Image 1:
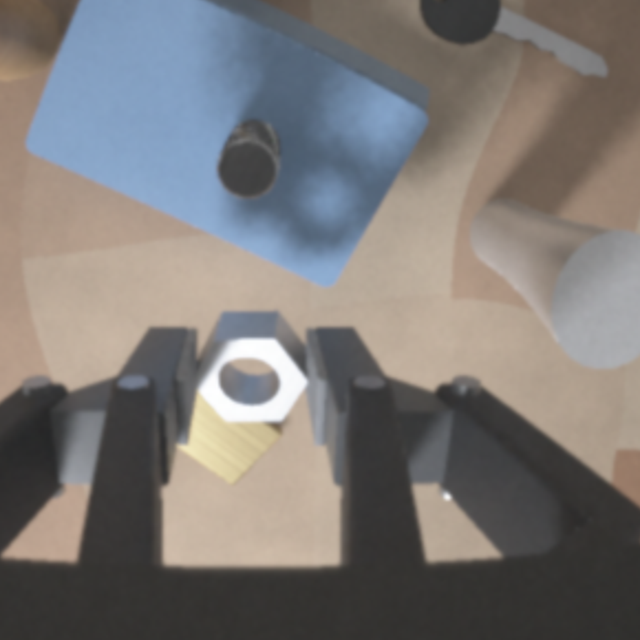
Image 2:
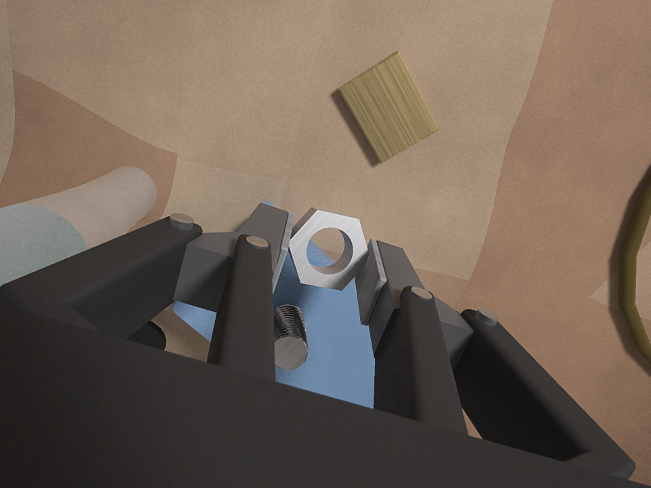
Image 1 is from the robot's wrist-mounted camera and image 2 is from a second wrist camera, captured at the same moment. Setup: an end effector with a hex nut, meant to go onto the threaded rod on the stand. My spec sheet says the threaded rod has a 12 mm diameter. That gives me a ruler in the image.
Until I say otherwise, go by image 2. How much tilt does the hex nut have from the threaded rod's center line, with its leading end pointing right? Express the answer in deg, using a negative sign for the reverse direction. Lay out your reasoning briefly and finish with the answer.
Leading end at (322, 245)
10 mm back along its center line: (329, 250)
If it were straight, that would be at (326, 255)
The difference has a component of 4.1 px right
At about 3.88 px/mm, that's 4.1 / 3.88 = 1.1 mm
Its rear end leans asin(1.1 / 10) = 6° that way, so its leading end points left
=> -6

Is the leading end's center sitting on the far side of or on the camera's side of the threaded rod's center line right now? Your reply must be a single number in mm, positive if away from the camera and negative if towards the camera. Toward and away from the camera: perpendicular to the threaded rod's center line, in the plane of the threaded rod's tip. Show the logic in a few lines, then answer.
Image 2: leading end at (322, 245), threaded rod at (288, 353)
Image 1: leading end at (254, 350), threaded rod at (247, 169)
Let g be the gap along the axis, d the offset away from image 2's camera, and s the offset to the right in image 2
s ≈ 13.9 mm
In image 2 it looks -28.6 mm out along the axis: 0.46 g + 0.88 d - 0.09 s = -28.6
In image 1 it looks 34.5 mm out along the axis: 0.23 g - 0.75 d + 0.62 s = 34.5
Solving: g = 4.1 mm, d = -33.2 mm
=> -33.2

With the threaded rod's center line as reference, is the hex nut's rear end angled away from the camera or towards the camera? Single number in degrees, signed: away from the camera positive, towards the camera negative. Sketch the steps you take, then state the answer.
Leading end at (322, 245)
10 mm back along its center line: (329, 250)
If it were straight, that would be at (326, 255)
The difference has a component of 3.6 px towards the camera
At about 3.72 px/mm, that's 3.6 / 3.72 = 1.0 mm
Its rear end leans asin(1.0 / 10) = 6° that way, so its leading end points away from the camera
=> -6
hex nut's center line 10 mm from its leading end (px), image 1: (249, 381)
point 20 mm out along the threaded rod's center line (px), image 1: (239, 197)
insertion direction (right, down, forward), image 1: [0.05, -0.47, 0.88]
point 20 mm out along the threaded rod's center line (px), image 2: (290, 388)
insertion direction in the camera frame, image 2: [-0.09, -0.26, 0.96]
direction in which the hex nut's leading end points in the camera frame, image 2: [-0.18, -0.15, 0.97]
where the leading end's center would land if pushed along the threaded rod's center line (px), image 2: (321, 241)
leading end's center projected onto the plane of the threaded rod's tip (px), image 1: (255, 341)

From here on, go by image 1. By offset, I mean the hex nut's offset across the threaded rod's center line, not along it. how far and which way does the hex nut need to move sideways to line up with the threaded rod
6.6 mm left

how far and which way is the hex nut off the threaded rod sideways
6.6 mm right
